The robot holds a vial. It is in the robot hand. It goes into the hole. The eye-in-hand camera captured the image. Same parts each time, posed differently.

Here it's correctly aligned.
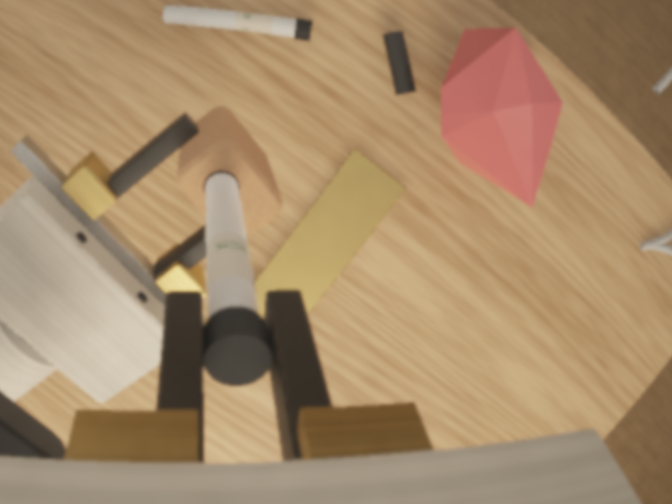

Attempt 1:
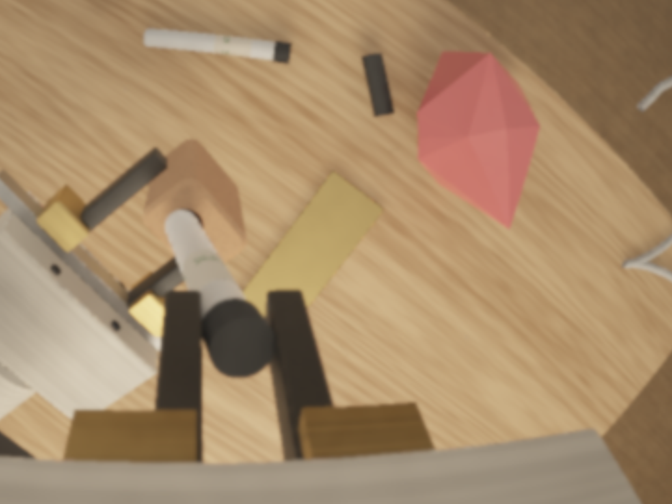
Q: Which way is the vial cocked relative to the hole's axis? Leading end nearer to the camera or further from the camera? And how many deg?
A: further, 11°
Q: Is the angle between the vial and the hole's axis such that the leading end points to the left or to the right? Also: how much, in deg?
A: left, 9°
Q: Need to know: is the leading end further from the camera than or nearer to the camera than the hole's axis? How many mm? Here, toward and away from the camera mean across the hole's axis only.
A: nearer, 0.9 mm

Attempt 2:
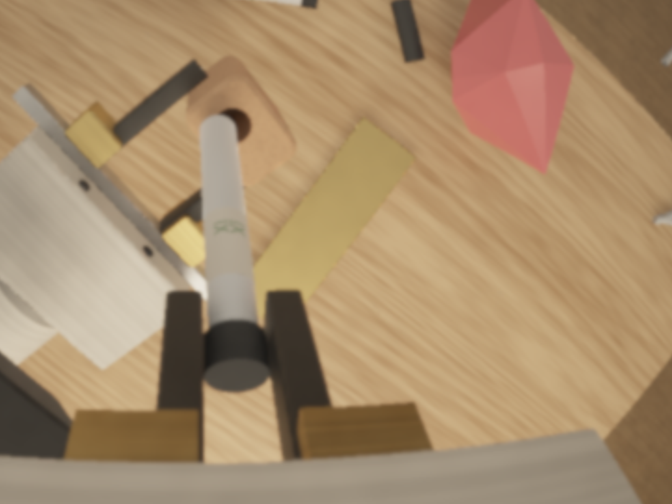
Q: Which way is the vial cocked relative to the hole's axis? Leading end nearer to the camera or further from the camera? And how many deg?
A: nearer, 18°

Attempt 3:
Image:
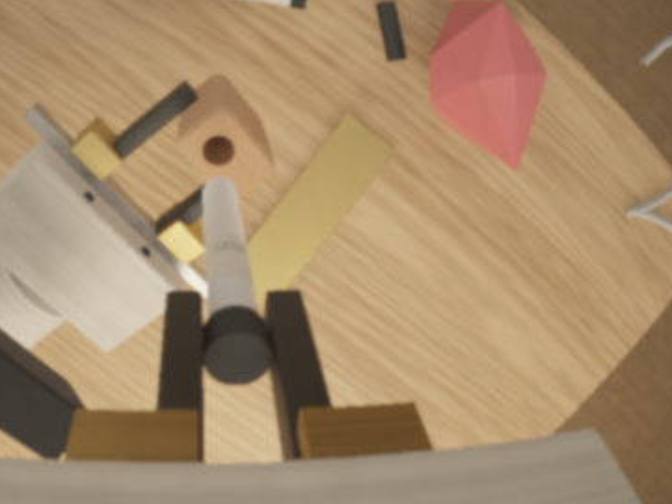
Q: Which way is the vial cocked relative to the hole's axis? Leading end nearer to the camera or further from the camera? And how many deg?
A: further, 5°
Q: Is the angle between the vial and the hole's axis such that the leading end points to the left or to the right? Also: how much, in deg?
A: left, 1°
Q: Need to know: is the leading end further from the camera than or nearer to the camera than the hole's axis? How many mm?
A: further, 5.7 mm

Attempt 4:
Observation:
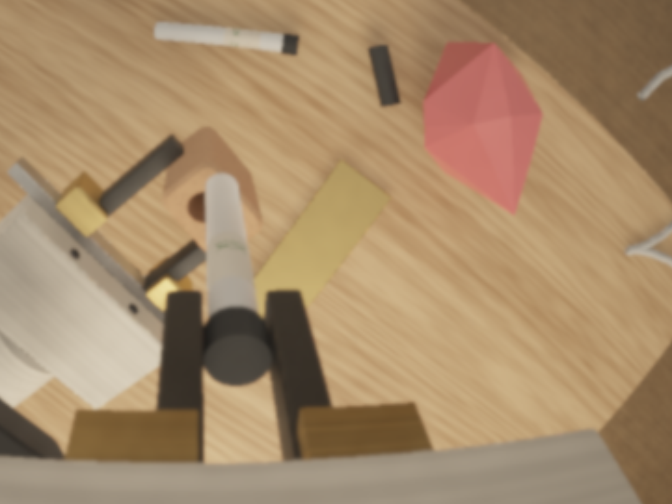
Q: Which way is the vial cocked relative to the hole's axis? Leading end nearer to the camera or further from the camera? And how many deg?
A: 0°
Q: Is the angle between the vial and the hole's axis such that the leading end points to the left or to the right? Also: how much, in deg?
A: 0°
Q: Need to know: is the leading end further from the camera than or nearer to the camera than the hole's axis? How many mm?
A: nearer, 10.3 mm
